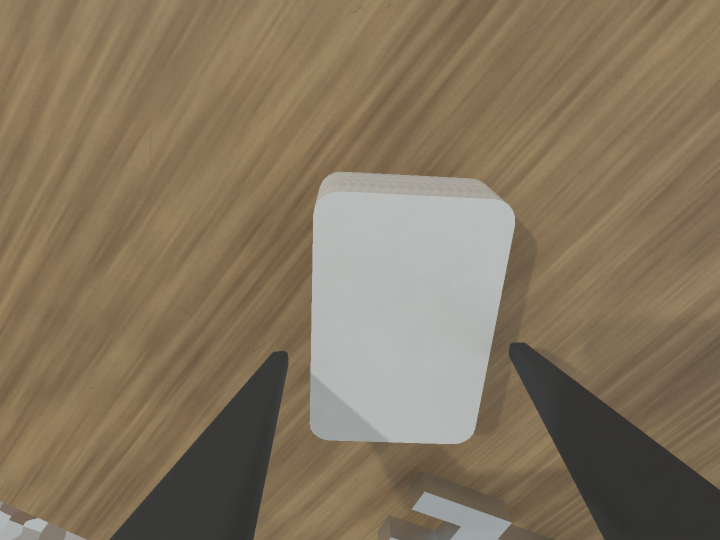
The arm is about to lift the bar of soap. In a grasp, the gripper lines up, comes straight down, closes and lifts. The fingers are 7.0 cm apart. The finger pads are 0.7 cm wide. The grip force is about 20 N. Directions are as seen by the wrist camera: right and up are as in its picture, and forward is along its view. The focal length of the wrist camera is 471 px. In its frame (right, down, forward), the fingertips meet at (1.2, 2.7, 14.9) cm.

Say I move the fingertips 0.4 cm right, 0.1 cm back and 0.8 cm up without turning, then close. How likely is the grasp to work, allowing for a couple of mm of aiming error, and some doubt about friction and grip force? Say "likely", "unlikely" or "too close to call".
too close to call

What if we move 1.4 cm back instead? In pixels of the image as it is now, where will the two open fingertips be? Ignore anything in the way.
(280, 367) and (524, 358)

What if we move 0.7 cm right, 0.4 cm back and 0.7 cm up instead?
(308, 338) and (534, 330)

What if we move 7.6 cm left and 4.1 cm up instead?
(49, 230) and (270, 222)

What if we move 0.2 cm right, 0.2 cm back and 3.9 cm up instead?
(293, 233) and (517, 225)
